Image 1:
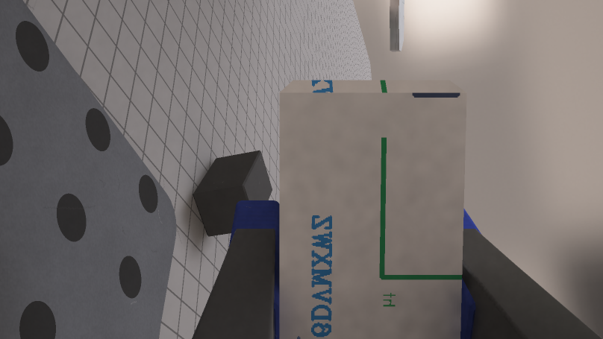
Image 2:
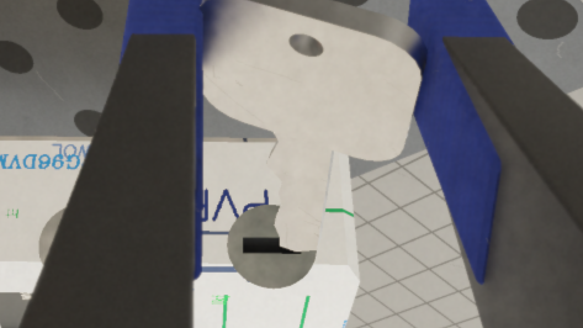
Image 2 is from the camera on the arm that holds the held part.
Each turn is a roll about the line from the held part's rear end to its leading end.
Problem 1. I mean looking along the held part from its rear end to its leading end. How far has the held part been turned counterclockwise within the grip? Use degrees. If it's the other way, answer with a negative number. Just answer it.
-21

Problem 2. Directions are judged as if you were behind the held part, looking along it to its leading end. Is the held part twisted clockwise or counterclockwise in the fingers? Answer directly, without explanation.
clockwise

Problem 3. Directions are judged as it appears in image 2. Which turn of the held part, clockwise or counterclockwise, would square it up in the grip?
counterclockwise
